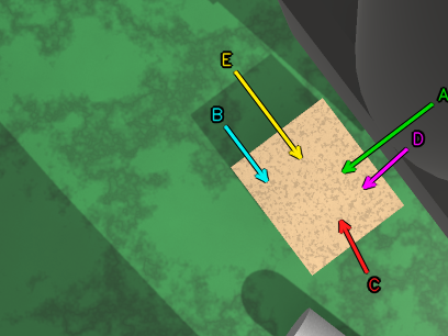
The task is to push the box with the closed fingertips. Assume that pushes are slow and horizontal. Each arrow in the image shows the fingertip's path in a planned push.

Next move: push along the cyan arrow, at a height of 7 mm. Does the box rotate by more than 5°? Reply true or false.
true
